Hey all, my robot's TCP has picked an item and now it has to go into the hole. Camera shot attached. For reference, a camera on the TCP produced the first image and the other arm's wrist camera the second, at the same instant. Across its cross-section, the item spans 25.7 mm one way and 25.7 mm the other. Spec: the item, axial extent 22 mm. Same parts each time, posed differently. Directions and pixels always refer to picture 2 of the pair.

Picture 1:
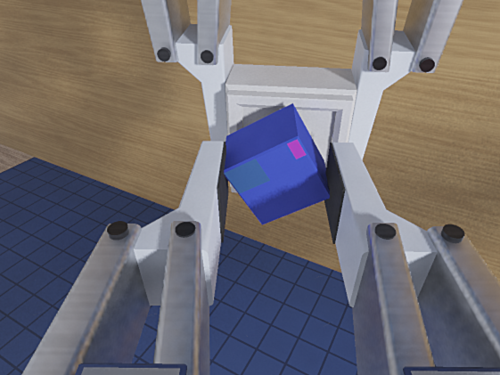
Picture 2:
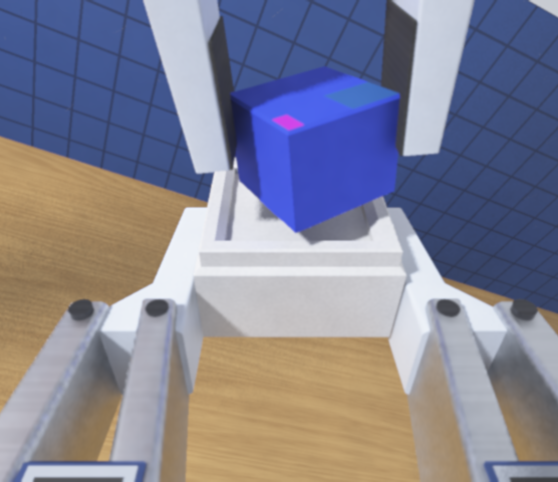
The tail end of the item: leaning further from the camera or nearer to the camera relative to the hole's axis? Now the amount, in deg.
0 degrees
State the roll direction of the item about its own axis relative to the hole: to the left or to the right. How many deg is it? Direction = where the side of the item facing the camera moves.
right, 30 degrees
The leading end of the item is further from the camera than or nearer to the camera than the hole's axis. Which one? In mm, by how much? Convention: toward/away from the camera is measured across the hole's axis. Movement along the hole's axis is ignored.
nearer, 4.2 mm
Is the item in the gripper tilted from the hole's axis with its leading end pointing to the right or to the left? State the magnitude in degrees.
right, 5 degrees
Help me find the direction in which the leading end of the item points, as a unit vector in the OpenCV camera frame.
[0.09, 0.77, 0.63]
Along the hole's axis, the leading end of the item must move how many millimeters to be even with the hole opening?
4.6 mm

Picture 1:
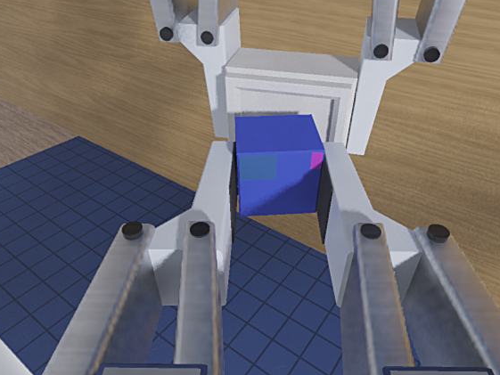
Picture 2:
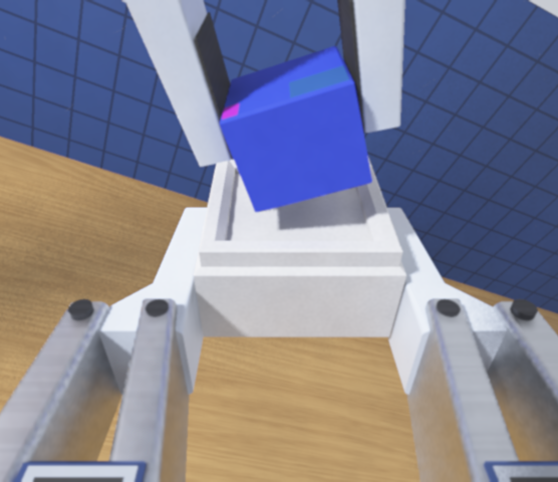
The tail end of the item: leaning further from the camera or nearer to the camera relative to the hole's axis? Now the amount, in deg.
0 degrees
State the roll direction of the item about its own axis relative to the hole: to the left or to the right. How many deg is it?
0 degrees
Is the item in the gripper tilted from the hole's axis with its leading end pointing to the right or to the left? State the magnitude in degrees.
right, 17 degrees
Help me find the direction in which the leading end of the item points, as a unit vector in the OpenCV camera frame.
[0.30, 0.75, 0.59]
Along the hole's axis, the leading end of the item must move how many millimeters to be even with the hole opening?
6.7 mm

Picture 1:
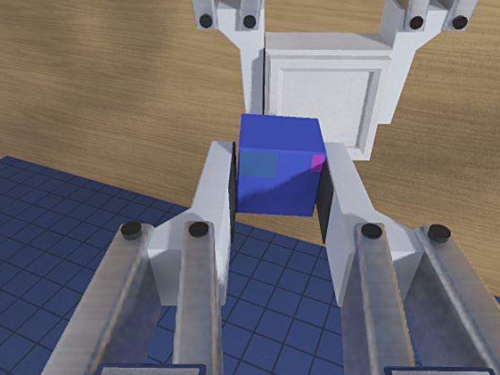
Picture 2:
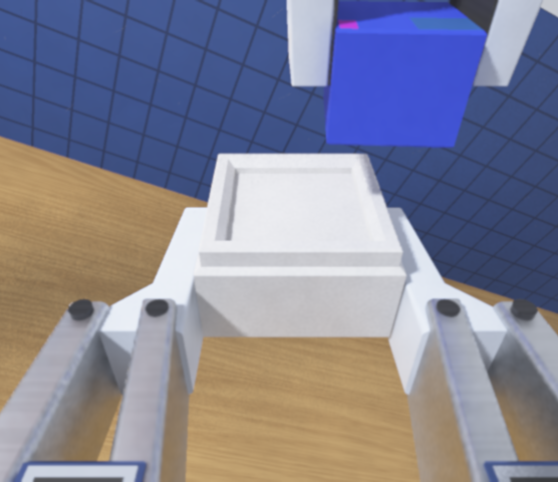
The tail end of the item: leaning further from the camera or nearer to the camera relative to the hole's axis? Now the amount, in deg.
0 degrees
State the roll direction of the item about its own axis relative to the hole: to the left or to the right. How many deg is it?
left, 4 degrees
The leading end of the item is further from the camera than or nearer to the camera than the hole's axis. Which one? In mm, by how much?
further, 7.1 mm
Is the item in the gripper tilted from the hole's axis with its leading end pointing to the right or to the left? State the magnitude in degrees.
0 degrees
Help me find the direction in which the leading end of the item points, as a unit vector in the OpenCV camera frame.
[0.00, 0.77, 0.64]
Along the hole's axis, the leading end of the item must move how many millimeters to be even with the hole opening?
17.1 mm

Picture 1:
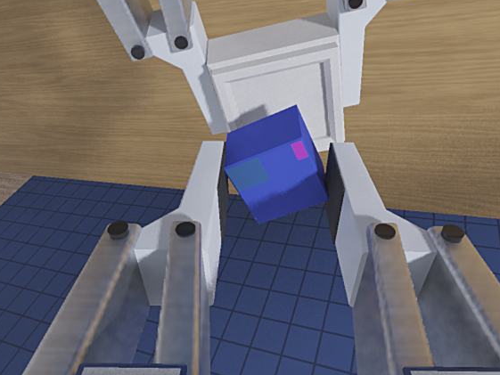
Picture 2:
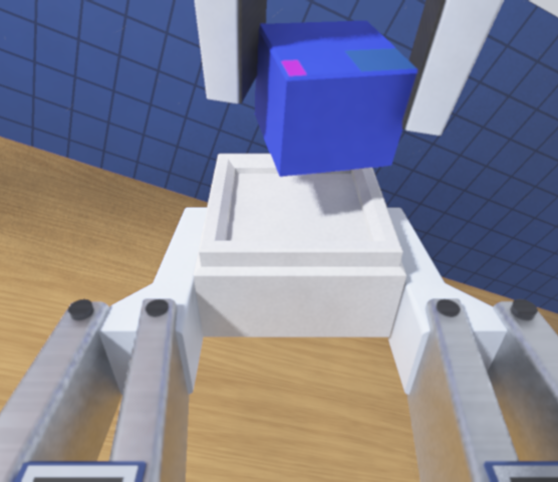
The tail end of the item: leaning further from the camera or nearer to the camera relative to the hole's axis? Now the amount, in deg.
nearer, 7 degrees
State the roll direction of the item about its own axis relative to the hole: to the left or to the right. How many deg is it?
right, 13 degrees
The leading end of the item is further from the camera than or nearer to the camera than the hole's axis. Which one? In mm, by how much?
further, 4.9 mm
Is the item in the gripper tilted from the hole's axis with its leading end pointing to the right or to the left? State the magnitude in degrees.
left, 4 degrees
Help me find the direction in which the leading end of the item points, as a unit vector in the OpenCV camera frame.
[-0.05, 0.69, 0.73]
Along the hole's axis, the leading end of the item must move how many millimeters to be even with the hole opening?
12.2 mm

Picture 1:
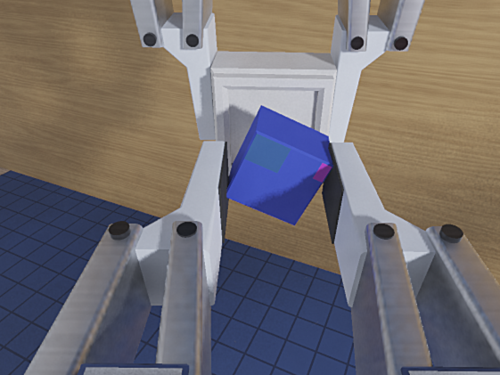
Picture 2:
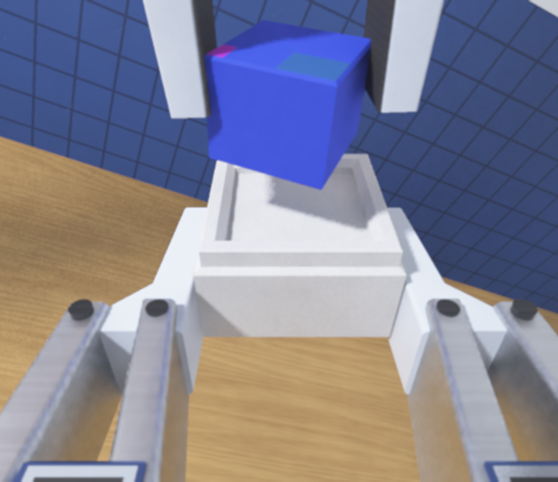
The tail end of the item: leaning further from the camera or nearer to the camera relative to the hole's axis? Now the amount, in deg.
nearer, 3 degrees
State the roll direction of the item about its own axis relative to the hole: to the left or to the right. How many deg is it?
left, 24 degrees
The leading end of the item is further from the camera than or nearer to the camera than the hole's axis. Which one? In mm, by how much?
further, 0.2 mm
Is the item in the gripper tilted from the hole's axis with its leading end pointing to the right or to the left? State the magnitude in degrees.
left, 3 degrees
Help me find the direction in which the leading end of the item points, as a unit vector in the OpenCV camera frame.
[-0.04, 0.73, 0.69]
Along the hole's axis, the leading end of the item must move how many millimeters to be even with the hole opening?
12.5 mm
